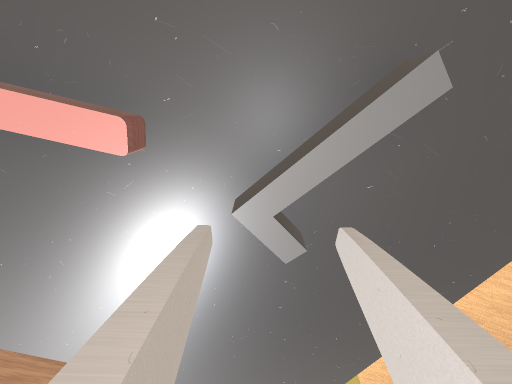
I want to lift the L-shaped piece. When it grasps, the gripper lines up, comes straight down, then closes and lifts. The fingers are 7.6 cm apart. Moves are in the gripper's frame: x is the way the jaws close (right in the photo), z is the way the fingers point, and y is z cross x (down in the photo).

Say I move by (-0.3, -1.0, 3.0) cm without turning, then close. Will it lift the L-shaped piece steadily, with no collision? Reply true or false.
true

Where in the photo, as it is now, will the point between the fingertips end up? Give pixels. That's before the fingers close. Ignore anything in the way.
(268, 197)

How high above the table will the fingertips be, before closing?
1.3 cm
